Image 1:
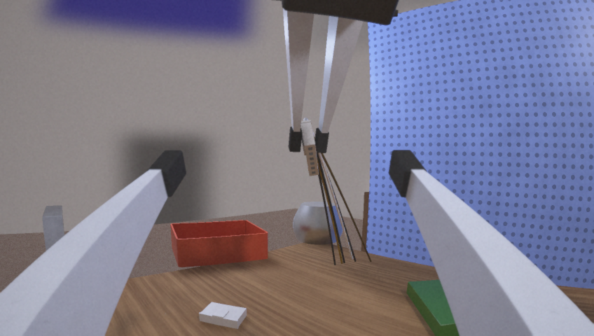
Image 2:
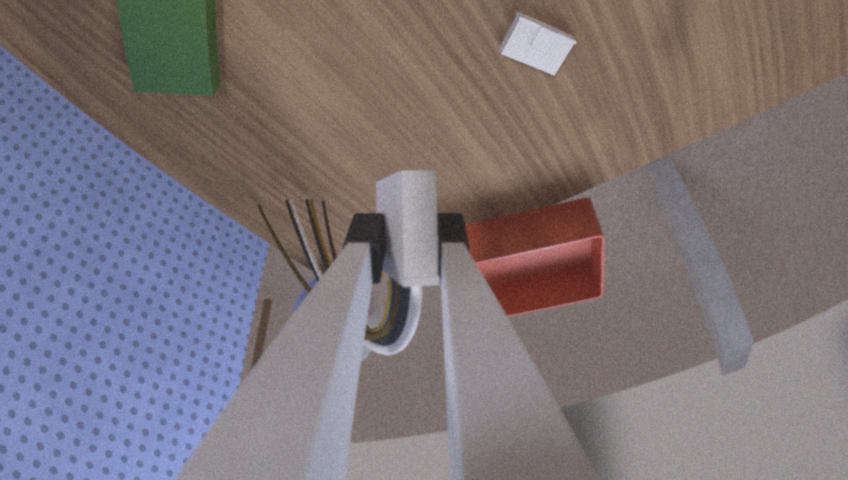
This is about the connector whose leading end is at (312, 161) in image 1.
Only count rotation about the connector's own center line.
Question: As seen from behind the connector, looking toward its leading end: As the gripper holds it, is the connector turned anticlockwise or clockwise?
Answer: Clockwise
